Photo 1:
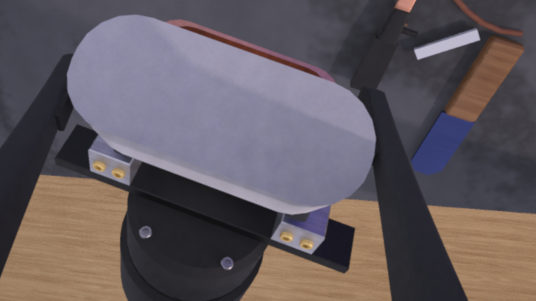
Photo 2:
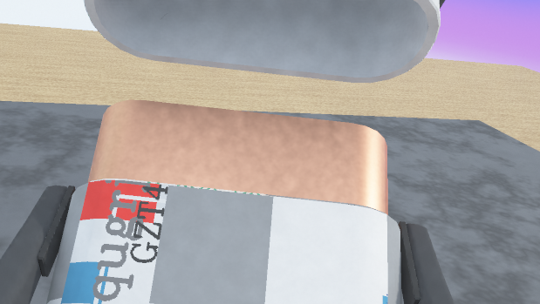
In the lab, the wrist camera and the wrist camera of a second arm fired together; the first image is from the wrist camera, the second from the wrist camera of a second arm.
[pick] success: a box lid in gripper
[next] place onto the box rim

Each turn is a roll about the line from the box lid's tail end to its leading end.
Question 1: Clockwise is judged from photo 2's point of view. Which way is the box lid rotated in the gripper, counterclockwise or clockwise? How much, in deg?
Counterclockwise, 14 deg
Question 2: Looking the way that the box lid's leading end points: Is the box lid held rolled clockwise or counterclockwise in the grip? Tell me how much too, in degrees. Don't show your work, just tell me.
Clockwise, 14 deg
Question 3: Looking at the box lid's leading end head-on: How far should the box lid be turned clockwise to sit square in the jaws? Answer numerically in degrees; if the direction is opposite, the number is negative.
+14
